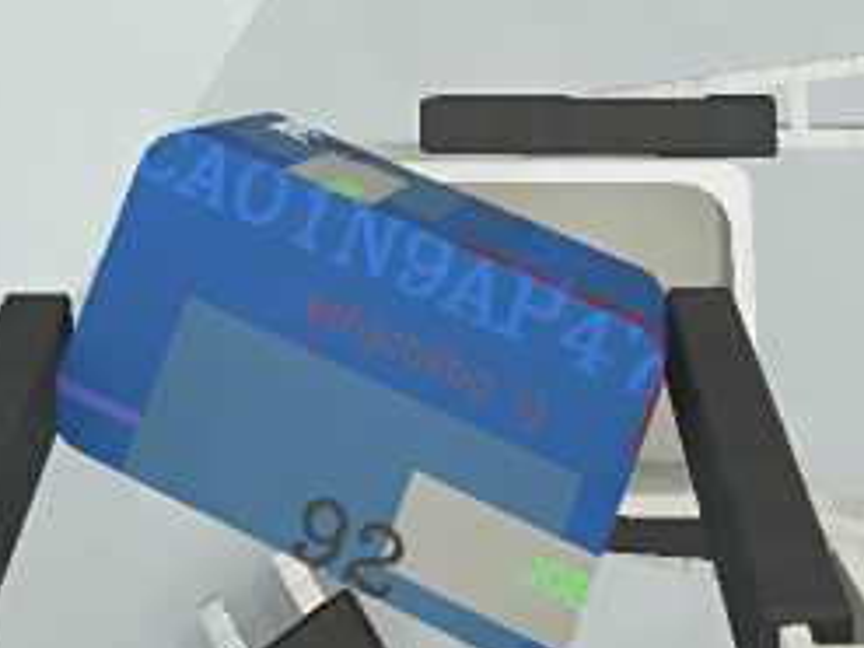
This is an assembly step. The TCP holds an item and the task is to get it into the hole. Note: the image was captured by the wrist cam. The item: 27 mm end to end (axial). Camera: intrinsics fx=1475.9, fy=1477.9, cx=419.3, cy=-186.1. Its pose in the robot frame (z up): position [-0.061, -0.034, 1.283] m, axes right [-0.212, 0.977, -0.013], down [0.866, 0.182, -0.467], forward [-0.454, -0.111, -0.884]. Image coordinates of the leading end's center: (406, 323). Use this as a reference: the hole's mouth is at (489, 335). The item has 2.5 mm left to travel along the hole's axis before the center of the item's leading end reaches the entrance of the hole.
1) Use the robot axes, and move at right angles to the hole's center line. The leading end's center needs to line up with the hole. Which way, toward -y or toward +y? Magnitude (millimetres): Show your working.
Move to the right ≈ 8.3 mm, along [-0.18, 0.98, 0.07]
Move toward the bottom of the picture ≈ 1.5 mm, along [0.92, 0.20, -0.34]
y: 8.3 × 0.98 + 1.5 × 0.2 = 8.4 mm
=> +y, 8.4 mm

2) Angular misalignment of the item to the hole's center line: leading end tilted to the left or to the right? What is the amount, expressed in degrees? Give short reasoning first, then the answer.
Leading end at (406, 323)
20 mm back along its center line: (362, 369)
If it were straight, that would be at (384, 370)
The difference has a component of 21.5 px to the left
At about 11.42 px/mm, that's 21.5 / 11.42 = 1.9 mm
Its back end leans asin(1.9 / 20) = 5° that way, so its leading end points to the right
=> Right, 5°

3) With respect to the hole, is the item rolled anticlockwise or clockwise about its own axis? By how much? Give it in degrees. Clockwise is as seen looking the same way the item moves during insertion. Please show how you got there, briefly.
Across its leading end, its midline runs from (196, 229) to (630, 424)
Matched to the hole, that would run from (179, 317) to (645, 330)
So it's rolled about 22° clockwise
=> Clockwise, 22°

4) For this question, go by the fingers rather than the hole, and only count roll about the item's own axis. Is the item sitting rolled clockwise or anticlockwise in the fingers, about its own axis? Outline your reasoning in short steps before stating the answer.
Across its leading end, its midline runs from (196, 229) to (630, 424)
Square in the fingers, that would run from (179, 317) to (645, 330)
So it's rolled about 22° clockwise
=> Clockwise

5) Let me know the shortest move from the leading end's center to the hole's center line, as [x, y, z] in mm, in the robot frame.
[-0.2, 8.4, 0.1]

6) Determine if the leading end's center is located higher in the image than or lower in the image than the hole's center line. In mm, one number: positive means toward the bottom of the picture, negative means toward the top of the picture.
-1.5

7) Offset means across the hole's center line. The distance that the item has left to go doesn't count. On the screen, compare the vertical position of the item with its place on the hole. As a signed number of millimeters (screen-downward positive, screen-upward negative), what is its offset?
-1.5 mm

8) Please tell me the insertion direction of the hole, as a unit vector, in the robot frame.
[-0.35, 0.00, -0.94]

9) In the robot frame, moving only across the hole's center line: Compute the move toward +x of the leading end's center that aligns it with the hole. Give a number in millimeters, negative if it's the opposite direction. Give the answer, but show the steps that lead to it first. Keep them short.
Move to the right ≈ 8.3 mm, along [-0.18, 0.98, 0.07]
Move toward the bottom of the picture ≈ 1.5 mm, along [0.92, 0.20, -0.34]
x: 8.3 × -0.18 + 1.5 × 0.92 = -0.1 mm
=> -0.1

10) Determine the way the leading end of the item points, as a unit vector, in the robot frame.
[-0.36, 0.09, -0.93]
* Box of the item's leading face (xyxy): [145, 100, 681, 566]
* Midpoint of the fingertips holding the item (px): (369, 334)
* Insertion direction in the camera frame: [0.09, 0.14, 0.99]
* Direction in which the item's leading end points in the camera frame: [0.18, 0.14, 0.97]
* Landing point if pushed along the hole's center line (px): (408, 318)
